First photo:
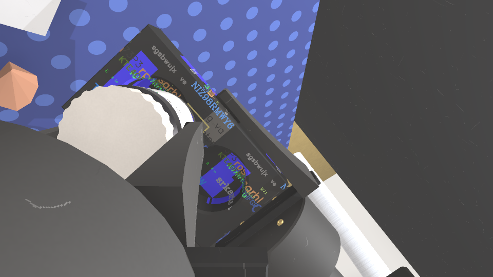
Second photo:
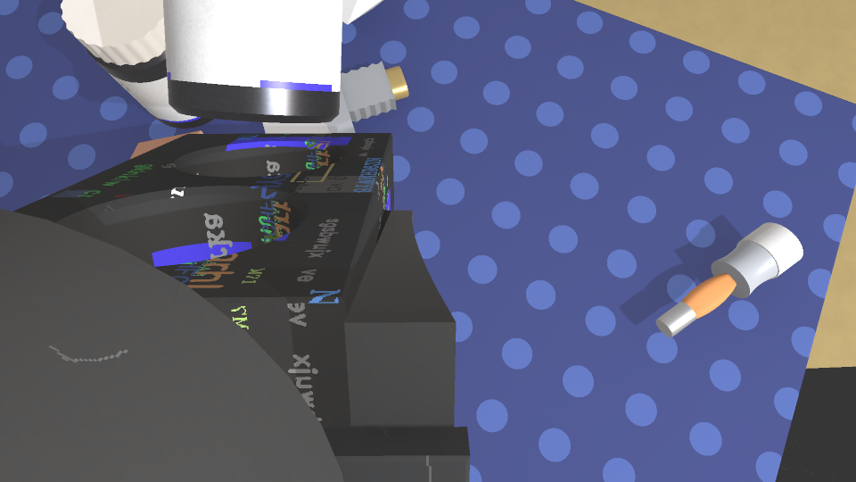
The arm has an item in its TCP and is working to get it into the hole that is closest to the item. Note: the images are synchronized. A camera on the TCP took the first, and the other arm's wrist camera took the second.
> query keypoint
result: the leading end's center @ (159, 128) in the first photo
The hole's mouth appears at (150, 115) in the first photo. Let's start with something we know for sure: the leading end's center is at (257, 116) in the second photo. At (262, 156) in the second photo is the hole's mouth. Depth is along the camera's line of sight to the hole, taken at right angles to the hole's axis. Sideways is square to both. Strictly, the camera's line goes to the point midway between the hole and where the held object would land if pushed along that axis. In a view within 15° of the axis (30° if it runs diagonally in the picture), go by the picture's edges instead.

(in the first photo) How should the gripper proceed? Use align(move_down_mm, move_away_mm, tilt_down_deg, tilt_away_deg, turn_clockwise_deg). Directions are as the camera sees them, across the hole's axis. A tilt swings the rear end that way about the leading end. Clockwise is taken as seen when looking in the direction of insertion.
align(-9.7, 4.7, 6, 4, 0)
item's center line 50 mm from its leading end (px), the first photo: (128, 136)
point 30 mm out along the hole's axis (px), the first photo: (133, 123)
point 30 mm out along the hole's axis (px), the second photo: (250, 51)
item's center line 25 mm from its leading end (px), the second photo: (256, 18)
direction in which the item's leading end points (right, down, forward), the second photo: [-0.08, 0.96, 0.27]
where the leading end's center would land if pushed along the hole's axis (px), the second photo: (263, 164)
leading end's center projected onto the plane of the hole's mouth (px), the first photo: (165, 124)
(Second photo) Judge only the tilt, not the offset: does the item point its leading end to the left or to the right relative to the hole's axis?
left
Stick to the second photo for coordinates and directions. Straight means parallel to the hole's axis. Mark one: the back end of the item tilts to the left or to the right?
right
